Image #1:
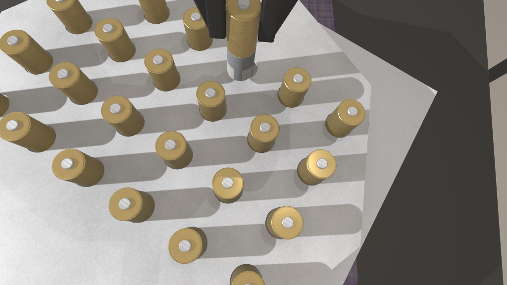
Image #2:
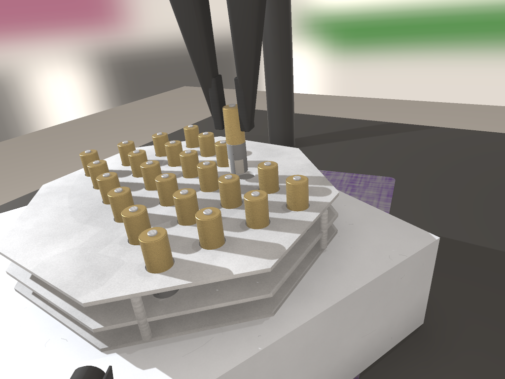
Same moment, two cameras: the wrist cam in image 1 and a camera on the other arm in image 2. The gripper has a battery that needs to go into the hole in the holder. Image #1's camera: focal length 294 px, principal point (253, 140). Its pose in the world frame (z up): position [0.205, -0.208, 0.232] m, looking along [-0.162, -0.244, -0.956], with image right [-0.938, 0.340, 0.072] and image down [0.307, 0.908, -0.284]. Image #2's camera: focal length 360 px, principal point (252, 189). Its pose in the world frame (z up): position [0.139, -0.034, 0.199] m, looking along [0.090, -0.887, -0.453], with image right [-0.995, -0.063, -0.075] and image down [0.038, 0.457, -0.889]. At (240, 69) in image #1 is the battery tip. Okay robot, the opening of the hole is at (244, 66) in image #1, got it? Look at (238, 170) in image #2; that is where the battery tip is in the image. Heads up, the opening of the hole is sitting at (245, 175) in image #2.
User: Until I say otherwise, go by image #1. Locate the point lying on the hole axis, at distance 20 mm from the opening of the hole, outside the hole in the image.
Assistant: (246, 46)
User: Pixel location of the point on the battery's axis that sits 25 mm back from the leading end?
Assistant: (241, 43)
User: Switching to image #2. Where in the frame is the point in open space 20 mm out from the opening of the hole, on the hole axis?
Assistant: (243, 151)
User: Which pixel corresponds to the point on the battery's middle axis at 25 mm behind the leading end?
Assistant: (235, 139)
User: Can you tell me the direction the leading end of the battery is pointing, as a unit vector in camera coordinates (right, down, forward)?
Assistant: [0.07, 0.89, 0.45]
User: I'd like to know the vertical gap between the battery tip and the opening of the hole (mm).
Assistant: 6
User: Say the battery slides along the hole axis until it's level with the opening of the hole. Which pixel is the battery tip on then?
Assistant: (239, 177)
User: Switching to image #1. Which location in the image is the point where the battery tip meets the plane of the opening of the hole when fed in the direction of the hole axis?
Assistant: (239, 75)
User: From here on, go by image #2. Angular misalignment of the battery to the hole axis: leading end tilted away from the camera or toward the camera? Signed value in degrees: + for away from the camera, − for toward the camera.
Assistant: 0
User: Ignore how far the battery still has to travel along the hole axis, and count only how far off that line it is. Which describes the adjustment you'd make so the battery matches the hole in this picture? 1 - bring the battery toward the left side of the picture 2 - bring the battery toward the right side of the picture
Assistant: 2
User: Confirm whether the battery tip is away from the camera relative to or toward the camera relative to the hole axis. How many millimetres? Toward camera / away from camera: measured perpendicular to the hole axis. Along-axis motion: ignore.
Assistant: 4 mm toward
